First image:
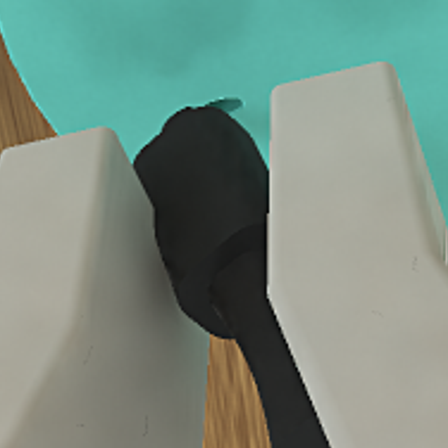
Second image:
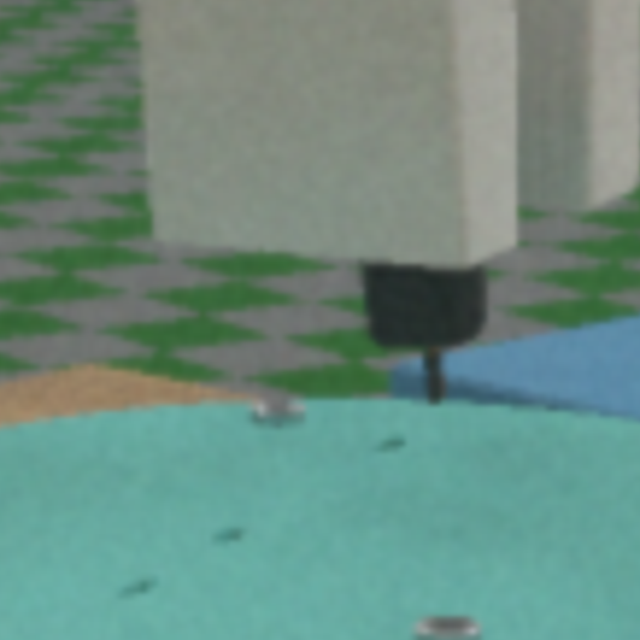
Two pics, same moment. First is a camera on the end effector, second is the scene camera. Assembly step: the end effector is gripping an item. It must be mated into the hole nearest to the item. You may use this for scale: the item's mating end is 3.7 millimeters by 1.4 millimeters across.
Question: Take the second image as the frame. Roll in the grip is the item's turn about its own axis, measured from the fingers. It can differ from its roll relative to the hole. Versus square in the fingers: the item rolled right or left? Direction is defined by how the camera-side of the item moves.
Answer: right
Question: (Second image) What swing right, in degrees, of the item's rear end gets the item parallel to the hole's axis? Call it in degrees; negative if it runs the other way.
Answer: 6
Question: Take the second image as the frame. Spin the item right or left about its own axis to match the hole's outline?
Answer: left
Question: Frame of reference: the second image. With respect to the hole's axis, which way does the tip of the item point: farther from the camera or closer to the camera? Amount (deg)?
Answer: 20° farther
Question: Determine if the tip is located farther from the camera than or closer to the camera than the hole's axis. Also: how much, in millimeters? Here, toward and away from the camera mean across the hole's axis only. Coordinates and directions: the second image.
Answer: 1.9 mm farther
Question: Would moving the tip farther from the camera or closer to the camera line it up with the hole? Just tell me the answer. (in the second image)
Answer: closer
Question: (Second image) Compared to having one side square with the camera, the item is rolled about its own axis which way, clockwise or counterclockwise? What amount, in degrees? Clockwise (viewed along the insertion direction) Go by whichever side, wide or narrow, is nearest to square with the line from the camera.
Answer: Hard to tell from this view: probably between 22° clockwise and 32° counterclockwise. I'd look again from closer, or from another side.
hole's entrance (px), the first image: [222, 108]
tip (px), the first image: [176, 120]
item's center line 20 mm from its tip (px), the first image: [233, 250]
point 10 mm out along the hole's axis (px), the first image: [213, 183]
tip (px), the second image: [437, 393]
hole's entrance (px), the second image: [388, 444]
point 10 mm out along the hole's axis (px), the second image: [390, 309]
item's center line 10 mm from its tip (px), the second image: [424, 275]
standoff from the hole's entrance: 3.4 mm
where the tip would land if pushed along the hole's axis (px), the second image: [436, 439]
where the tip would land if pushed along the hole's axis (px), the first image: [180, 96]
